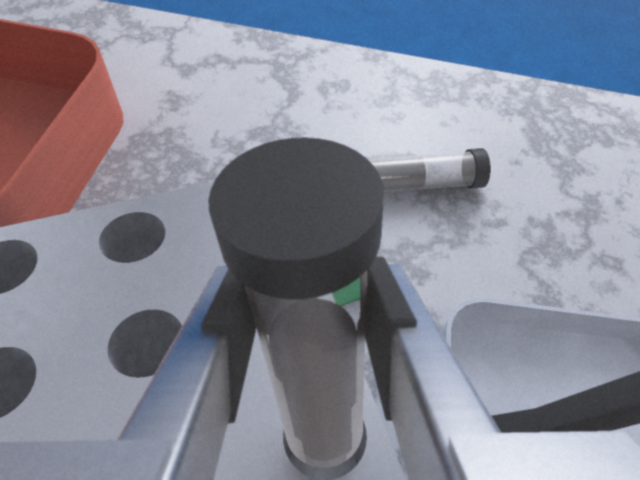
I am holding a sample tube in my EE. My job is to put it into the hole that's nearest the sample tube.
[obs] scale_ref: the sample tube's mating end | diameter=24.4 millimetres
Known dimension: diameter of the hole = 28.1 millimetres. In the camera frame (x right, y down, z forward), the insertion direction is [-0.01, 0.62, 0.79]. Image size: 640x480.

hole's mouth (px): (324, 435)
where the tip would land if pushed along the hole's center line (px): (323, 439)
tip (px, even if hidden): (324, 428)
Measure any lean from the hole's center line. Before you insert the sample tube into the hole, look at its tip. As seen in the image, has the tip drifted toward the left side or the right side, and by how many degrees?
The right side, 4 degrees
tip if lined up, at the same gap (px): (325, 423)
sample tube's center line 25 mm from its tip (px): (320, 394)
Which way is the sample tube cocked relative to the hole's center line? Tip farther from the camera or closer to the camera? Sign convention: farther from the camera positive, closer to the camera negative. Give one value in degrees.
-3
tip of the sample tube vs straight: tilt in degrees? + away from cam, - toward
-3°
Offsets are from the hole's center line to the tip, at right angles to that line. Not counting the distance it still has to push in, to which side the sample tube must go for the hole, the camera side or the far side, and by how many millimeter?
To the far side, 2 mm.
